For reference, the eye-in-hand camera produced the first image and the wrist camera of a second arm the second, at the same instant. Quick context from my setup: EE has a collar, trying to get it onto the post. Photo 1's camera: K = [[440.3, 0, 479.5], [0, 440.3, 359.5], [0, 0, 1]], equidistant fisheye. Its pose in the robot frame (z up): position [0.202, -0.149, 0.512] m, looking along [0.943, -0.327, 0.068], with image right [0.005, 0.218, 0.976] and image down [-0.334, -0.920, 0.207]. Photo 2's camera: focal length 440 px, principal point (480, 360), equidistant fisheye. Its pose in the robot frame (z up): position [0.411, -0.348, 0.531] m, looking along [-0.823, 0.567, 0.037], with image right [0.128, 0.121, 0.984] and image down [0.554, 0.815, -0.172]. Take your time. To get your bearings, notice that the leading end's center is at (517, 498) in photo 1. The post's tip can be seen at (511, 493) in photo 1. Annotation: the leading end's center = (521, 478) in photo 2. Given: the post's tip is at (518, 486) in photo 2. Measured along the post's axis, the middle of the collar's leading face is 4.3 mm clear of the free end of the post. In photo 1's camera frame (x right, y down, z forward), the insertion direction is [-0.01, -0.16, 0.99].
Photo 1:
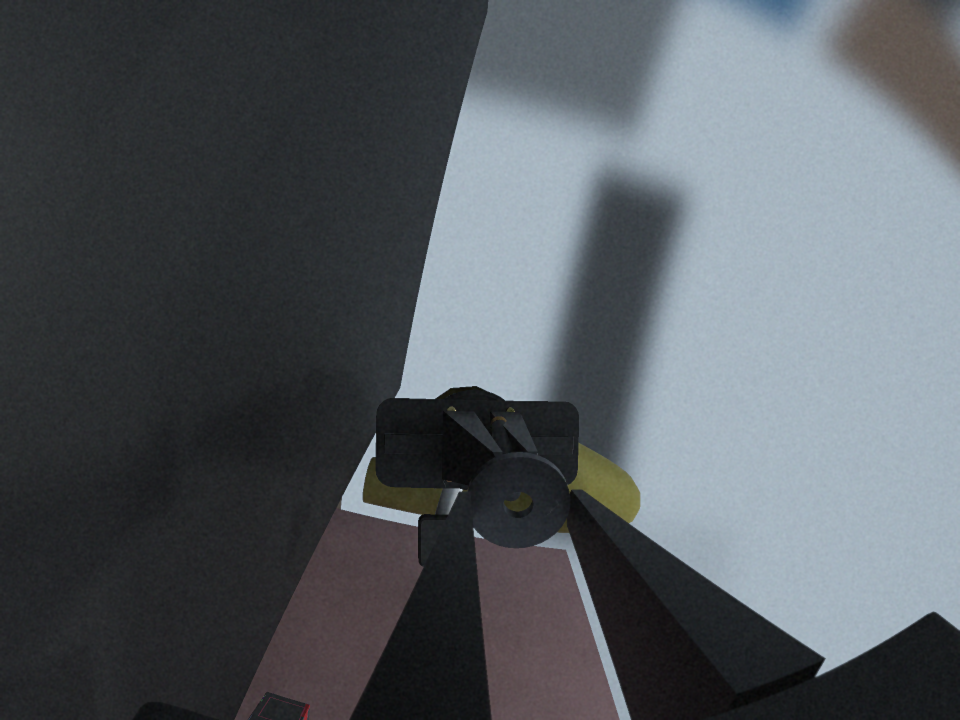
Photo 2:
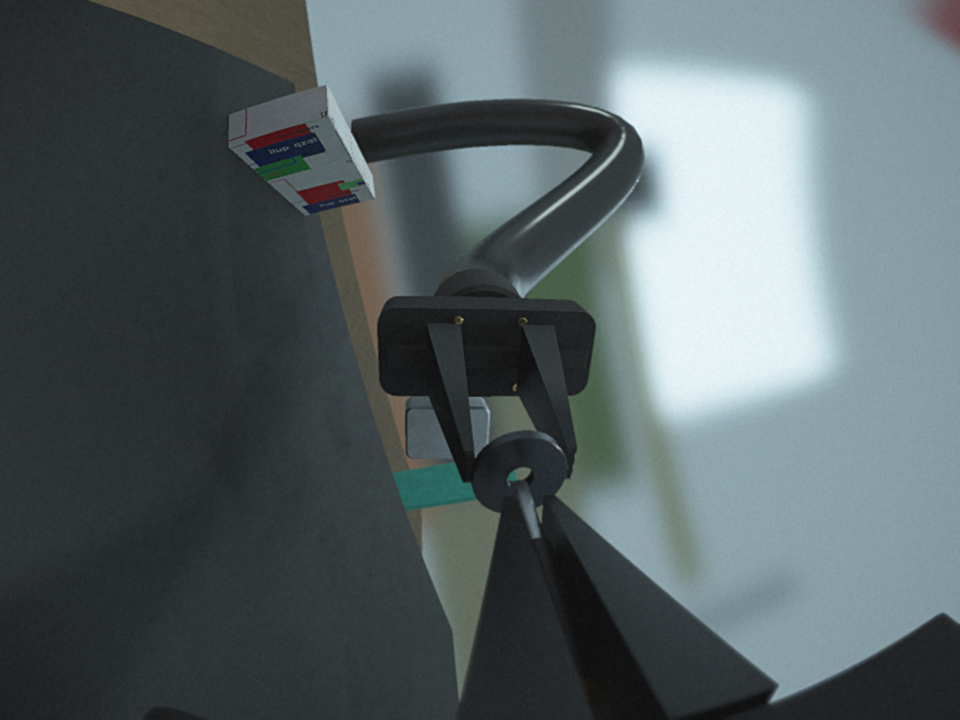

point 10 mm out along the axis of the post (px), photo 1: (513, 507)
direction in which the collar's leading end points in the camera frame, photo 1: [0.04, -0.16, 0.99]
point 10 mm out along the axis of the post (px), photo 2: (512, 468)
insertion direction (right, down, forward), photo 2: [0.13, 0.39, -0.91]
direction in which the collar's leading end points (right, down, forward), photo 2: [0.18, 0.40, -0.90]
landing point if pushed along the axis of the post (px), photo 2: (523, 486)
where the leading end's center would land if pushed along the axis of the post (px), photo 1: (516, 492)
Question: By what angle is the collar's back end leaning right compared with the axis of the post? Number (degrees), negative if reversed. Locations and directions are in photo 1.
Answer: -3
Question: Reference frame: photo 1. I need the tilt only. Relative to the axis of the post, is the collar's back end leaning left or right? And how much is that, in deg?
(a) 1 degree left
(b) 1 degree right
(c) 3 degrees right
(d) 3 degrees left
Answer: d
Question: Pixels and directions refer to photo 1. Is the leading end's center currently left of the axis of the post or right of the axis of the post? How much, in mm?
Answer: 2 mm right
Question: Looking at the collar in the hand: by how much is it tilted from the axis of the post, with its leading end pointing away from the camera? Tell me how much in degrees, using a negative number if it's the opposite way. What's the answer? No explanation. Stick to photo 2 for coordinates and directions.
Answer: +1
